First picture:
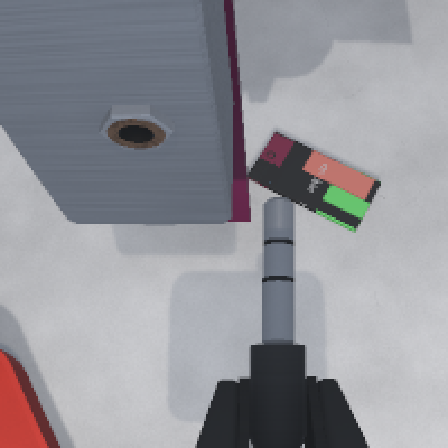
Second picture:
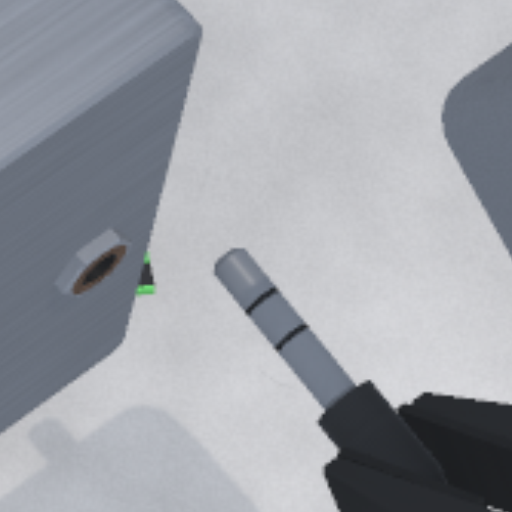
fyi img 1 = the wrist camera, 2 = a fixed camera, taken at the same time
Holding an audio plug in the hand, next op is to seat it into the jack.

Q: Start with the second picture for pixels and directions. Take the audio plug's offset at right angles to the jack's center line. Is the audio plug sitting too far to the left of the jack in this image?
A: No
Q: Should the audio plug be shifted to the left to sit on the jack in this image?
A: Yes
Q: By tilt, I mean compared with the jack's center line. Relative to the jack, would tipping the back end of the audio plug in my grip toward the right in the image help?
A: Yes
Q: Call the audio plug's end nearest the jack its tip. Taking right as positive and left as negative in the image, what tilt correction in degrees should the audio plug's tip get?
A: -3°
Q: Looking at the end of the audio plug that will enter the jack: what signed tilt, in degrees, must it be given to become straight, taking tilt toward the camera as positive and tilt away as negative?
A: -4°
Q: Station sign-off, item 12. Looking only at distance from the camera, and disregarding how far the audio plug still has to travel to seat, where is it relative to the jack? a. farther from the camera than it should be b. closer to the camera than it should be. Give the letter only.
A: a
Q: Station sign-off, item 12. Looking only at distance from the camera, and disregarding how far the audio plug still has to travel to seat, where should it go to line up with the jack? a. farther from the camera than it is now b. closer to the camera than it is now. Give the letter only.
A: b
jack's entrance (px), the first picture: (136, 134)
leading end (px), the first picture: (279, 200)
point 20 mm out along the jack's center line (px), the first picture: (126, 237)
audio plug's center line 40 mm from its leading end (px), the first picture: (277, 397)
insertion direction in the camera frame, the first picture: [0.00, -0.87, 0.49]
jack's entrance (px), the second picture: (99, 269)
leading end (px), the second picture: (225, 256)
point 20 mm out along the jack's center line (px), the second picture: (184, 364)
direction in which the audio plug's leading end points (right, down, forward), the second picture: [-0.60, -0.77, 0.22]
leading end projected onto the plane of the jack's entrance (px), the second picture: (209, 239)
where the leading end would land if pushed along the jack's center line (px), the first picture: (278, 183)
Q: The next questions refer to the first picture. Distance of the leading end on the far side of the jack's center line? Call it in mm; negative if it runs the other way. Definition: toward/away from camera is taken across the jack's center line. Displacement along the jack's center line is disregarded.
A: 18.7
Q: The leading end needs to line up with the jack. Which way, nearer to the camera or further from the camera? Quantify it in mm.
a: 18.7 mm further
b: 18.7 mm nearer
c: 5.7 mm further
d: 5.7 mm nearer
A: b
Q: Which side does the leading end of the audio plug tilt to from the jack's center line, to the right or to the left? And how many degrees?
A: right, 1°
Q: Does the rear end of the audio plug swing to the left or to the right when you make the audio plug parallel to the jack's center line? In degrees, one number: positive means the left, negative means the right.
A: -1
